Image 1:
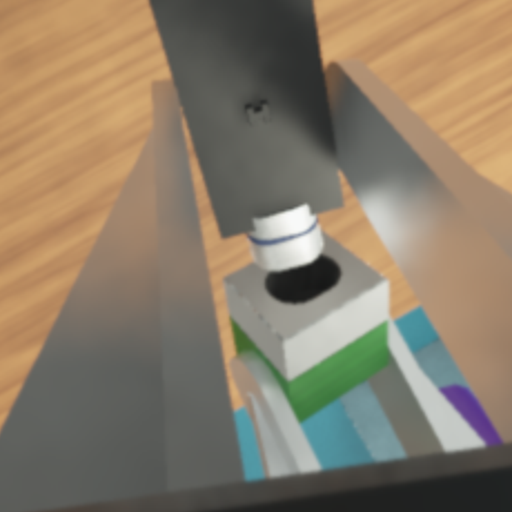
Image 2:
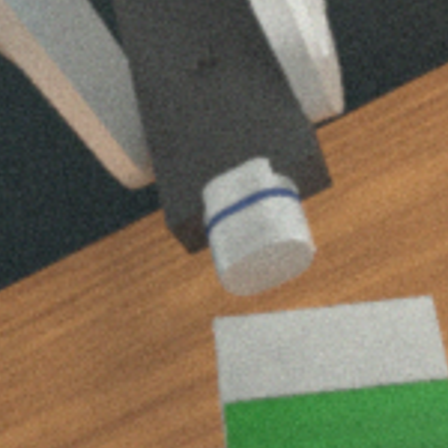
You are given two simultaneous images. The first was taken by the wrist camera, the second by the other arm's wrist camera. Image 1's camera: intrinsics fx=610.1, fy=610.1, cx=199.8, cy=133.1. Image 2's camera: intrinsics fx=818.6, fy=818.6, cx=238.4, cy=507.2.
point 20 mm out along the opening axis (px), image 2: [295, 232]
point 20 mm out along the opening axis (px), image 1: [296, 201]
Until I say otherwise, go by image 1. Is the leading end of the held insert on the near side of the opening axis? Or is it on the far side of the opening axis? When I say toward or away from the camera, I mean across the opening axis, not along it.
near side
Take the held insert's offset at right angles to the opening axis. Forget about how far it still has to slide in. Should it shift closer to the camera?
No
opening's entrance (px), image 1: [302, 277]
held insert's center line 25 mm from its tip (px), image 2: [228, 129]
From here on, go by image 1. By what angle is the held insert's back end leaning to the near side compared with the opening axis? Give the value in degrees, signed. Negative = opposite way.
3.5
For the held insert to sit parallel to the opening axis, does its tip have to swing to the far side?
no
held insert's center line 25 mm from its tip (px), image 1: [263, 147]
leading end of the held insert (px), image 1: [287, 250]
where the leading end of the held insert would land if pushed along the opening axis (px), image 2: [279, 345]
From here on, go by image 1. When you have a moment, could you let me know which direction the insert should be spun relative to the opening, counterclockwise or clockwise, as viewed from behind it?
Counterclockwise
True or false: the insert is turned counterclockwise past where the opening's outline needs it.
False
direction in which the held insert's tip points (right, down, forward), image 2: [0.22, 0.91, -0.34]
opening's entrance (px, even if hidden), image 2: [315, 353]
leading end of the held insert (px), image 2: [267, 268]
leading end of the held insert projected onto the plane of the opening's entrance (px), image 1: [292, 296]
